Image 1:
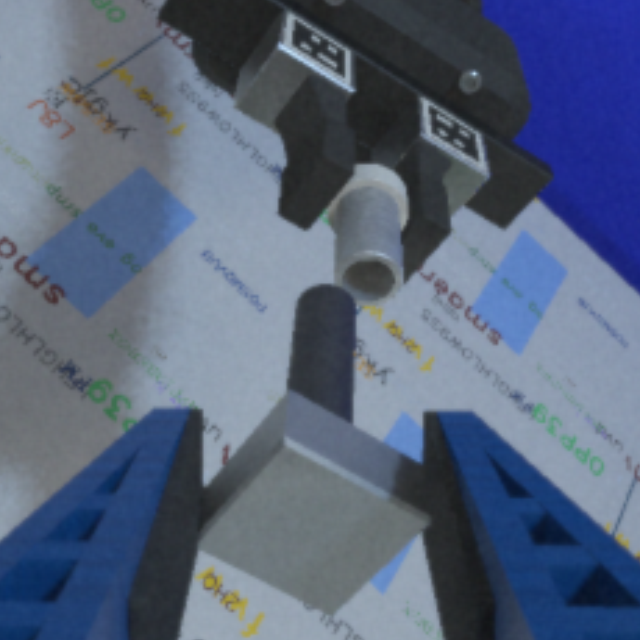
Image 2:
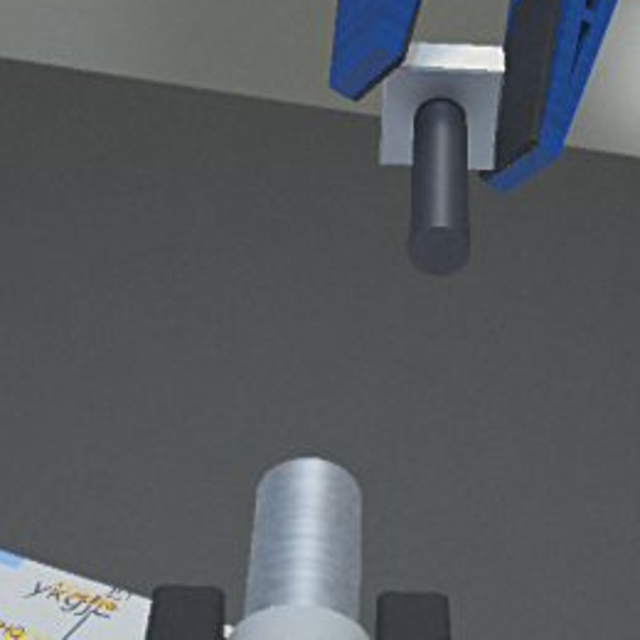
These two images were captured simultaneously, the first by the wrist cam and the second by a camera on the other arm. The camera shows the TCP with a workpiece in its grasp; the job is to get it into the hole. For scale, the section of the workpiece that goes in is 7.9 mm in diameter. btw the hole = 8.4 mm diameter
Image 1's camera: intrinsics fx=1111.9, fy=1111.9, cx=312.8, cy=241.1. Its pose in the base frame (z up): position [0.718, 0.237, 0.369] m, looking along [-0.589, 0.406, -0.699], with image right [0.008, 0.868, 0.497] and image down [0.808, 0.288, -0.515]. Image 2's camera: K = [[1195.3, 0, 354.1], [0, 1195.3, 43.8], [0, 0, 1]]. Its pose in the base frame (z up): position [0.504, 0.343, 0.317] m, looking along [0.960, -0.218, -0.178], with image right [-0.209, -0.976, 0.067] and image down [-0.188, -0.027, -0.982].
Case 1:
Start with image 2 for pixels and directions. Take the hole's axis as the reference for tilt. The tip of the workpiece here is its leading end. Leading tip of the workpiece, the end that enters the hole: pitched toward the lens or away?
Away
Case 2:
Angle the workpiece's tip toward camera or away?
toward
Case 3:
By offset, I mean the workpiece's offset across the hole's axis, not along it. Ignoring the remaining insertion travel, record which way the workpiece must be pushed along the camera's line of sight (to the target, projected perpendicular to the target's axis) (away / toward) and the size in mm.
Away, 10.3 mm
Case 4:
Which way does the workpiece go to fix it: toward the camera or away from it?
Away from the camera, 10.3 mm.
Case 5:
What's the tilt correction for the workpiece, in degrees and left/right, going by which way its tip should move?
3.3° right
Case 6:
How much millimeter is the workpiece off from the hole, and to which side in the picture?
15.3 mm to the right
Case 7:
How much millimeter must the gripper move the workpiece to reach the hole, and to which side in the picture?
15.3 mm to the left
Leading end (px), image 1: (326, 309)
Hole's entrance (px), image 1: (368, 280)
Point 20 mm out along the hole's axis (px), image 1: (369, 363)
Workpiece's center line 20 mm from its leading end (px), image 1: (318, 409)
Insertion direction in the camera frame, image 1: [0.03, -0.57, 0.82]
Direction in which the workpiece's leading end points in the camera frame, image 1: [0.05, -0.51, 0.86]
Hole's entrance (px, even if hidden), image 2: (309, 494)
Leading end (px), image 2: (438, 251)
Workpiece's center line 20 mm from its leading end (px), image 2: (439, 162)
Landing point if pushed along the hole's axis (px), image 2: (453, 421)
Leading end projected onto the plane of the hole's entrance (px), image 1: (330, 187)
